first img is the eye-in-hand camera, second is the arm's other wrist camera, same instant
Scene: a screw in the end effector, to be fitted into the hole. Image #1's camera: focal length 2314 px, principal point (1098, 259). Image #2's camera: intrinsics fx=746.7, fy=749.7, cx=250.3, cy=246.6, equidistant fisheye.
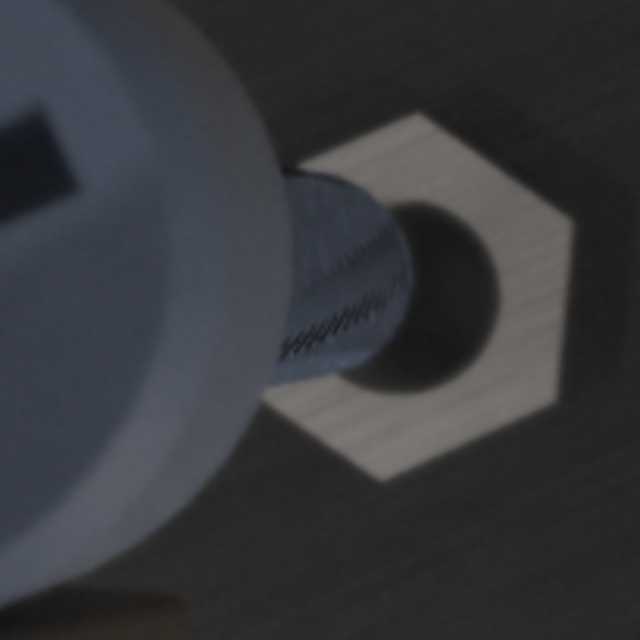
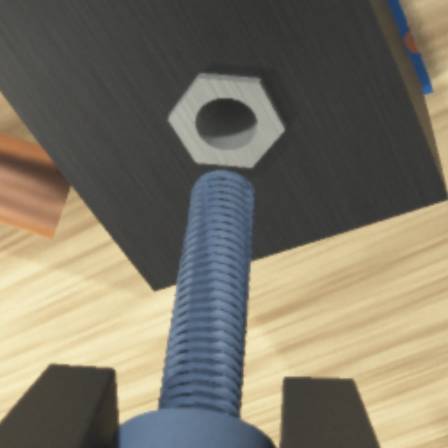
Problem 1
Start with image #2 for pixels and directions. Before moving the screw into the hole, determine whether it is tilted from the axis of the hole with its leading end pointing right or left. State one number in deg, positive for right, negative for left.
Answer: 0

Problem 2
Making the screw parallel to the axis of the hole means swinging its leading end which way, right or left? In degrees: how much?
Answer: 0°

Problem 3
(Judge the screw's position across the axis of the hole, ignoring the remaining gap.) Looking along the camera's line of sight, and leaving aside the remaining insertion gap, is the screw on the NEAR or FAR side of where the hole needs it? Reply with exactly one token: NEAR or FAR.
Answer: NEAR

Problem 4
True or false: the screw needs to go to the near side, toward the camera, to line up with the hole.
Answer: False

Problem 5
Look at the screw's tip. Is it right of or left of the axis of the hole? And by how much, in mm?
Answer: 1.1 mm right

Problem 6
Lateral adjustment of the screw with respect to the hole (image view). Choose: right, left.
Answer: Left
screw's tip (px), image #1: (308, 275)
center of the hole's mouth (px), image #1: (399, 296)
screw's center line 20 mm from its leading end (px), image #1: (193, 270)
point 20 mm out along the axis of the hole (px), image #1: (320, 300)
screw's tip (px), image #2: (223, 194)
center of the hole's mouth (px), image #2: (226, 124)
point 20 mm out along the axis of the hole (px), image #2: (216, 196)
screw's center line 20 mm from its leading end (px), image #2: (212, 288)
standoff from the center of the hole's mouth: 20.0 mm
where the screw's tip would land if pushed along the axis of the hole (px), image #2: (232, 122)
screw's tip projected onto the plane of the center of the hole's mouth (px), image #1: (390, 275)
